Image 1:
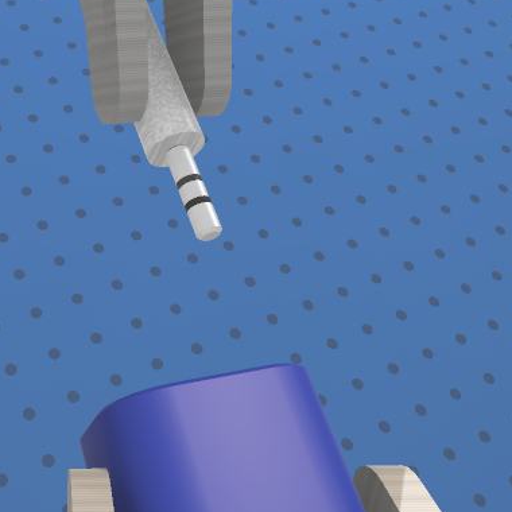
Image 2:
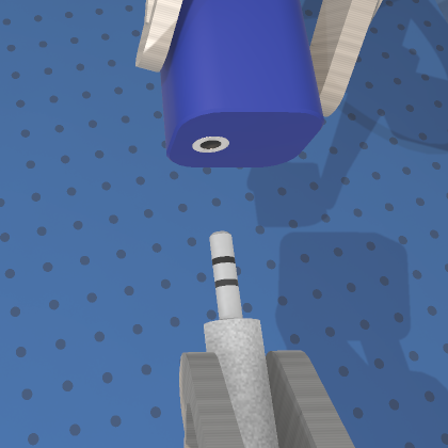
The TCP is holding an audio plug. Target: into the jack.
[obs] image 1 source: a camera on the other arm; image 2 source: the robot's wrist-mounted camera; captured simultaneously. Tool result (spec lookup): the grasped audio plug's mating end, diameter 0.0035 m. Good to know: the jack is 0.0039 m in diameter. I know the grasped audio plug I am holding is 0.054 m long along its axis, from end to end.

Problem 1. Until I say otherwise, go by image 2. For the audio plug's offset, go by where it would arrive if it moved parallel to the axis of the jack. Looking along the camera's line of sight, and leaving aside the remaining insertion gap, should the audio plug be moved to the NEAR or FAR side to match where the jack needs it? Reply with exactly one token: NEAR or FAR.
FAR
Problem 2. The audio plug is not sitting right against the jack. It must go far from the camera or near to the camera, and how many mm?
Far from the camera, by 7.5 mm.
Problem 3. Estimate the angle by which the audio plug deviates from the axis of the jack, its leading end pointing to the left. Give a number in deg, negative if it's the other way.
1
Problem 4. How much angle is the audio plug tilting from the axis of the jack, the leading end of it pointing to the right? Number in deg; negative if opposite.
-1
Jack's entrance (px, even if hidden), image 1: (226, 398)
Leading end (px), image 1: (210, 236)
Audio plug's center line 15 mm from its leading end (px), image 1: (173, 144)
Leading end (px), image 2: (220, 233)
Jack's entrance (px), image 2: (210, 144)
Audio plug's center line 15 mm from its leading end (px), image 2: (232, 329)
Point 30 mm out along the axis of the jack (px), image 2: (228, 309)
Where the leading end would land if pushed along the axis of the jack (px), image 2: (208, 126)
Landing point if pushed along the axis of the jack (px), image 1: (264, 377)
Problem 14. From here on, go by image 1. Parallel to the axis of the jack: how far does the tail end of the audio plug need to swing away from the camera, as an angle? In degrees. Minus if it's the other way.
0
